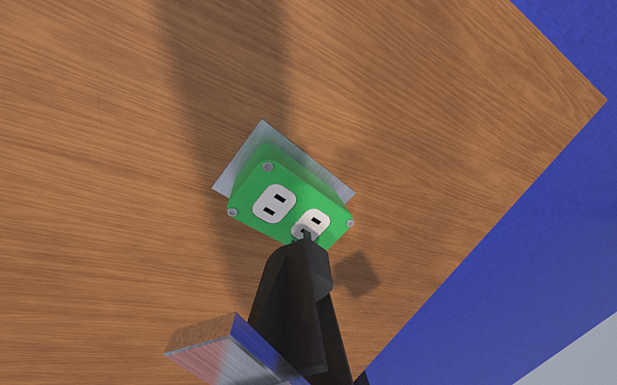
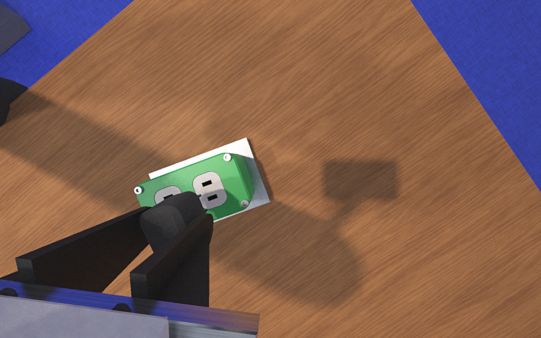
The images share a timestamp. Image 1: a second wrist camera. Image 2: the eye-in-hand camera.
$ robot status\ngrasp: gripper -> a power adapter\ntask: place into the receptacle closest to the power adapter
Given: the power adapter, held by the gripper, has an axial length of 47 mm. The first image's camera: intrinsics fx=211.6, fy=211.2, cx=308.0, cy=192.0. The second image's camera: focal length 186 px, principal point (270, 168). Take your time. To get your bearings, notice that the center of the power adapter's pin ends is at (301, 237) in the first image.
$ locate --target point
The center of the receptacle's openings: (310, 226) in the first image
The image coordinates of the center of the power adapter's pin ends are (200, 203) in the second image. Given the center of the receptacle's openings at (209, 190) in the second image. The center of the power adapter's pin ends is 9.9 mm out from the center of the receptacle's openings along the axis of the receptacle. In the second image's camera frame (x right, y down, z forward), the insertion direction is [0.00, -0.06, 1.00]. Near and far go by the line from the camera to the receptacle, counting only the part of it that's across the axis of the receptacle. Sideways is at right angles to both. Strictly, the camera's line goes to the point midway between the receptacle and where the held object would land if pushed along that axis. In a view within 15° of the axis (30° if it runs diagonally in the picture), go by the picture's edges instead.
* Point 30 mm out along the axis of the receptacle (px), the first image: (319, 254)
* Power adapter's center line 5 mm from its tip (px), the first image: (301, 241)
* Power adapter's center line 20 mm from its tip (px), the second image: (188, 214)
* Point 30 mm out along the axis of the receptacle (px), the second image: (194, 198)
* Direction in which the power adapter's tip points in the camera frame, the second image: [0.06, -0.21, 0.98]
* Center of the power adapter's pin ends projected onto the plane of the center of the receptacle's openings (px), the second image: (205, 200)
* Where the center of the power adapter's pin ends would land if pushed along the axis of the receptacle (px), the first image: (299, 228)

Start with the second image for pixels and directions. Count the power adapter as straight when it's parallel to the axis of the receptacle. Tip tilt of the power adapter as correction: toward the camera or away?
As correction, the tip should be tilted 7° away from the camera.

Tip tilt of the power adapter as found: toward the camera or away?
As found, the tip is tilted 7° toward the camera.

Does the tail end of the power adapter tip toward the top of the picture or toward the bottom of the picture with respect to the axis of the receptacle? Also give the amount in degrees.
Down, 6 degrees

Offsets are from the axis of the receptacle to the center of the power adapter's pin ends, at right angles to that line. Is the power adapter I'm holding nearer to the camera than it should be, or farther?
It's farther than it should be.

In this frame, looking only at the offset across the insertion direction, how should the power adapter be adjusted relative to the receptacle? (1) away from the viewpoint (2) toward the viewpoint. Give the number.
2

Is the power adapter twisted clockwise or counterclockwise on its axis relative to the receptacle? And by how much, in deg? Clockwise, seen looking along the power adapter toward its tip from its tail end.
Clockwise, 2 degrees

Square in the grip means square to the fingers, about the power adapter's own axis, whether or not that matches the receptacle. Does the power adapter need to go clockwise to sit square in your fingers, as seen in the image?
Yes

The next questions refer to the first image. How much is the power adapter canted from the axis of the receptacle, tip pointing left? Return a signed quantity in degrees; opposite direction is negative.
-9

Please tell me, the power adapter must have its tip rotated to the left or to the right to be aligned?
To the left.
